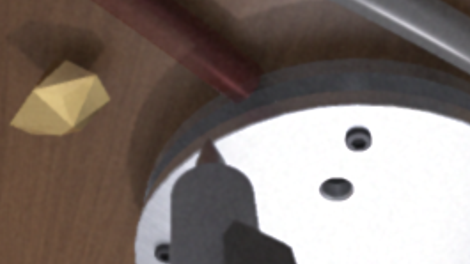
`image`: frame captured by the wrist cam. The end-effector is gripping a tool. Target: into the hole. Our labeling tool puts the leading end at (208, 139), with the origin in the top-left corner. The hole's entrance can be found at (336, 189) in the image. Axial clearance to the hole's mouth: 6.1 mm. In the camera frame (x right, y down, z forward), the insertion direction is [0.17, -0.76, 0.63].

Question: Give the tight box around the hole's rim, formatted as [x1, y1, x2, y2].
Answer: [321, 178, 351, 200]
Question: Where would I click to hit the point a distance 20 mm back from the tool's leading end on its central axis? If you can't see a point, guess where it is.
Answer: (213, 208)
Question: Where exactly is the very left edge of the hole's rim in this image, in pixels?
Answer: (321, 188)
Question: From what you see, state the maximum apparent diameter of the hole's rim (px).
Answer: 30
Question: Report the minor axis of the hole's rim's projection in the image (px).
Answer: 21
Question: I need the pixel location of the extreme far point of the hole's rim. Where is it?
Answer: (335, 200)
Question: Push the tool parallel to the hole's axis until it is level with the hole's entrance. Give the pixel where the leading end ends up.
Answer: (212, 117)
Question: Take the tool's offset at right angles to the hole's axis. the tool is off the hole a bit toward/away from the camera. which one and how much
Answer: toward, 17.3 mm
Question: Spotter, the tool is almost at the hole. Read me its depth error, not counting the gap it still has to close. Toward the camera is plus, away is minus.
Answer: +17.3 mm
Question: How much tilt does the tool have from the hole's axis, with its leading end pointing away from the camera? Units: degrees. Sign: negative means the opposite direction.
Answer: +8
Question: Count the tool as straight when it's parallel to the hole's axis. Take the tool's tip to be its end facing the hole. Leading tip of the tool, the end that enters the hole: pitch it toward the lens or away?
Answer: Toward the lens
